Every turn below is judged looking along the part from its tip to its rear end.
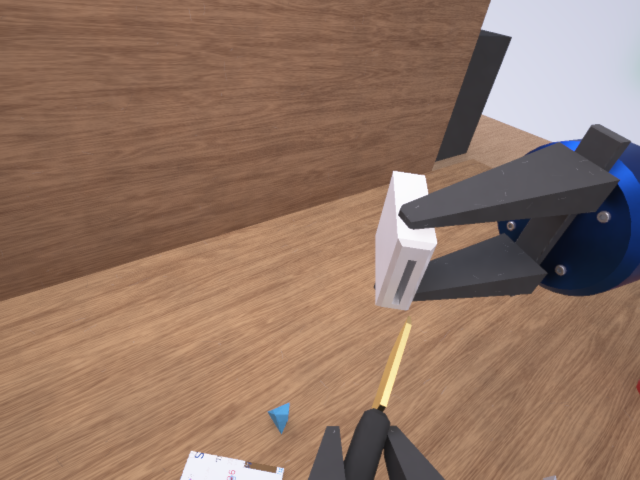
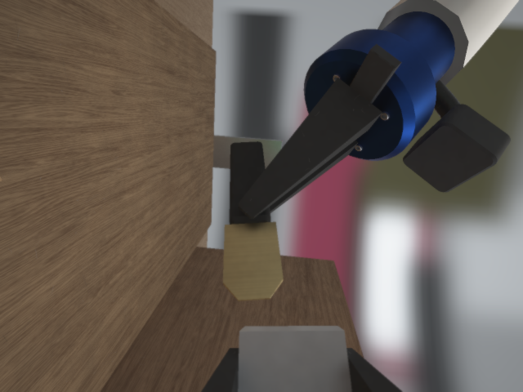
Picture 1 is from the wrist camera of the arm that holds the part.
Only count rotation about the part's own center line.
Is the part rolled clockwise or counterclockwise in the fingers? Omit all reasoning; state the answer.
counterclockwise
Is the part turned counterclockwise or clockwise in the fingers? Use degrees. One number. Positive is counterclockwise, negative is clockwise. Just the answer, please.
+8
